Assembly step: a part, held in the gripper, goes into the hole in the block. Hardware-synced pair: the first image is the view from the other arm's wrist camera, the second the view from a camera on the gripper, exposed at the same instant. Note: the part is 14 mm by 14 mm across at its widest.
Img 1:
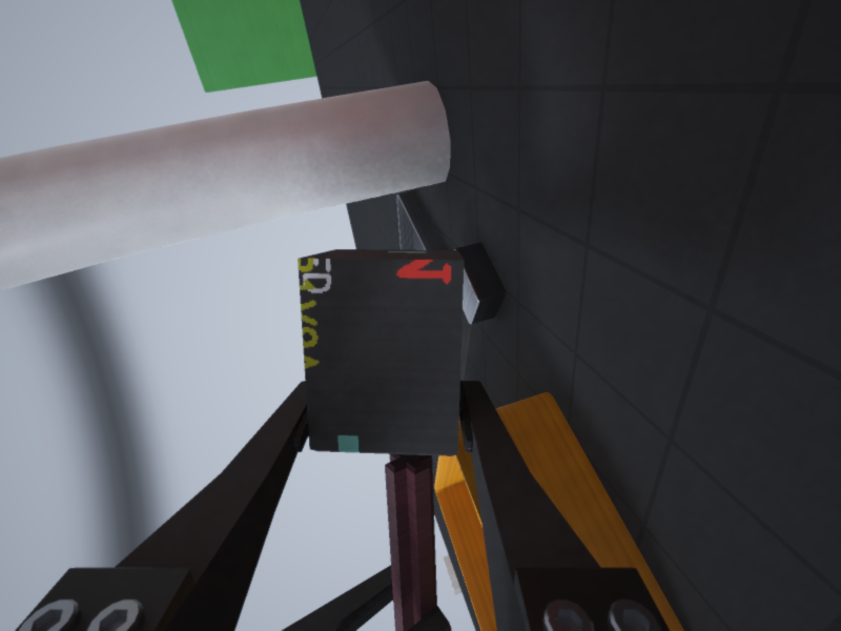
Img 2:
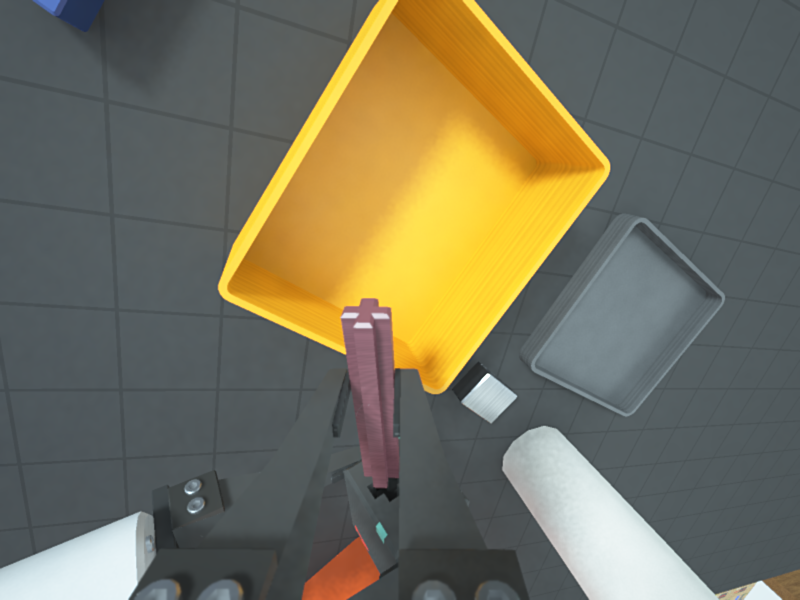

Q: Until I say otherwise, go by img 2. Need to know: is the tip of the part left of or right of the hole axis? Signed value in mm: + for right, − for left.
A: -1.4

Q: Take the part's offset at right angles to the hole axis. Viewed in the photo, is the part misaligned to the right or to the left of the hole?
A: Left

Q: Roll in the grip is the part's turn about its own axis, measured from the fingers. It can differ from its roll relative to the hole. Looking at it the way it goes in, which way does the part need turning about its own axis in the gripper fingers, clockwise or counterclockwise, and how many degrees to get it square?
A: 4° counterclockwise

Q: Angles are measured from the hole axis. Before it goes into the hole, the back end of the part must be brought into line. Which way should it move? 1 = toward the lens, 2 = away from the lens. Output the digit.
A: 1

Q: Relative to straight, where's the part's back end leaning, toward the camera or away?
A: It's leaning away from the camera.

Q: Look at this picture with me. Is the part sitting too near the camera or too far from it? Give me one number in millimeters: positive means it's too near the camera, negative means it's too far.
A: -0.8 mm

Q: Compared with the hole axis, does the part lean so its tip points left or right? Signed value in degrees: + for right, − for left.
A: 1
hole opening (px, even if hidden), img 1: [404, 434]
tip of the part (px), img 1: [408, 457]
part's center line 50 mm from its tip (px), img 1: [415, 591]
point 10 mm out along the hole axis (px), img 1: [404, 464]
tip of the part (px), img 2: [382, 472]
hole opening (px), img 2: [386, 482]
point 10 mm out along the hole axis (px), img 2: [385, 469]
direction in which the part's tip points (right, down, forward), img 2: [0.03, 0.82, 0.57]
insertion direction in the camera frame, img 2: [0.00, 0.80, 0.60]
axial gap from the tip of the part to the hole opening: 7.2 mm
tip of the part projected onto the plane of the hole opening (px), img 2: [382, 481]
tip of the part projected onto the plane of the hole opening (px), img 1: [408, 436]

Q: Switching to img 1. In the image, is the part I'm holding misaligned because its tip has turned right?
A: No
